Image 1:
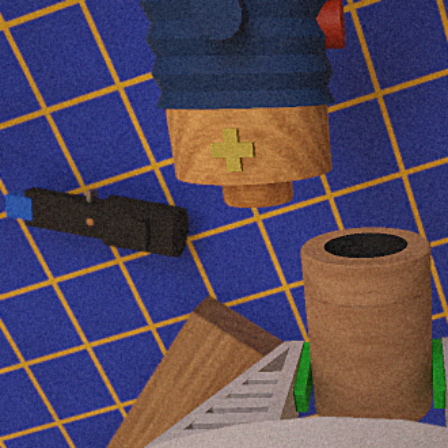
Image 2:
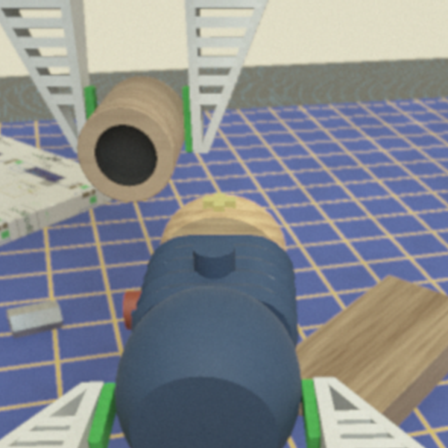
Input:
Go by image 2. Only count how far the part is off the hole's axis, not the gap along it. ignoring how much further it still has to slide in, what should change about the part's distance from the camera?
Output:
make it closer
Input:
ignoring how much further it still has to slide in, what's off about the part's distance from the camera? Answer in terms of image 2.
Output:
it's too far
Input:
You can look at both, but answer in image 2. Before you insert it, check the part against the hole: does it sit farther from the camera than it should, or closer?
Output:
Farther
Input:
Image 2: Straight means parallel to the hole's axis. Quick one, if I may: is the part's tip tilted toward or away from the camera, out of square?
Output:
Toward
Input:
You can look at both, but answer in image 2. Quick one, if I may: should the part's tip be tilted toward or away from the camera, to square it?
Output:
Away
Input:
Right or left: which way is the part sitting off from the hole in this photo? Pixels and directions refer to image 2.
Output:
right
